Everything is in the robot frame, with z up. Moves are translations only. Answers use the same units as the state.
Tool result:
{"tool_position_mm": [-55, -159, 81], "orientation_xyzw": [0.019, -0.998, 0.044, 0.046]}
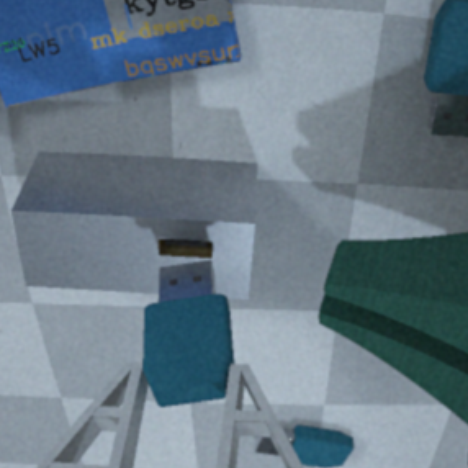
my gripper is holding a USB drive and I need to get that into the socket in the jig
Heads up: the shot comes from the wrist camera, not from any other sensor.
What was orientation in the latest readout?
[0.019, -0.998, 0.044, 0.046]

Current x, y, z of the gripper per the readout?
[-55, -159, 81]

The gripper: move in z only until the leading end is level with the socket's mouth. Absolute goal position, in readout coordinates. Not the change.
[-55, -159, 75]
